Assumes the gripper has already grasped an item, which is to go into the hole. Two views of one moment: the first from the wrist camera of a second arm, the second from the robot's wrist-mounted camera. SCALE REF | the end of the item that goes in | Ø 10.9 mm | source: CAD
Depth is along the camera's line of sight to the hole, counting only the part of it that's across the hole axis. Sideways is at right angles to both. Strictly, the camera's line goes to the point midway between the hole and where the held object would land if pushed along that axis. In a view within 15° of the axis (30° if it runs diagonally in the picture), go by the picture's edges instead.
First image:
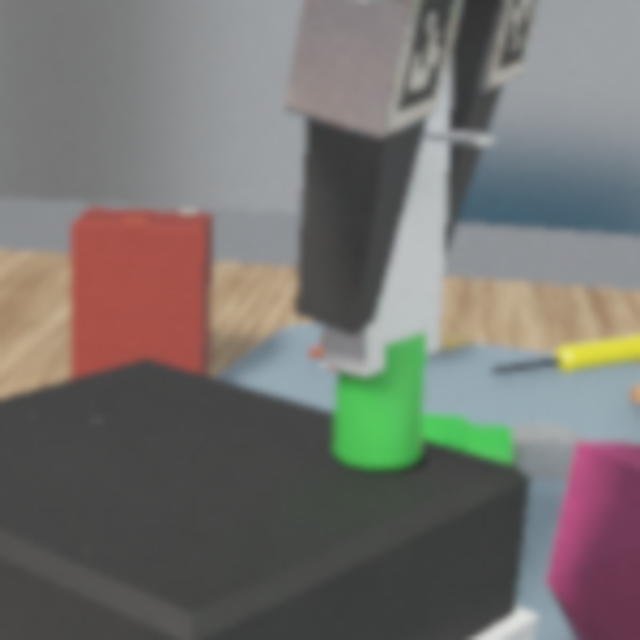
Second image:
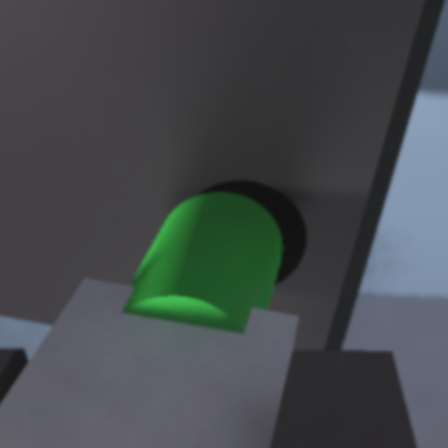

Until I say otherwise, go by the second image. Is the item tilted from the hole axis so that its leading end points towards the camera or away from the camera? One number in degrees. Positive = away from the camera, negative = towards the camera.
1
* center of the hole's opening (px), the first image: (380, 457)
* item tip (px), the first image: (377, 454)
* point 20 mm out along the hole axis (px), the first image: (391, 301)
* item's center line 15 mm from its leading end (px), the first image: (382, 336)
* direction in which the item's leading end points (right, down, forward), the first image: [0.00, 0.96, 0.28]
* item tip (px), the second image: (222, 243)
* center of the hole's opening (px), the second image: (242, 237)
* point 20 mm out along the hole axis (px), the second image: (182, 404)
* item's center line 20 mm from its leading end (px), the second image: (155, 409)
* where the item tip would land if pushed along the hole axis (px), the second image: (225, 237)
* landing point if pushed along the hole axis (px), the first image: (376, 460)
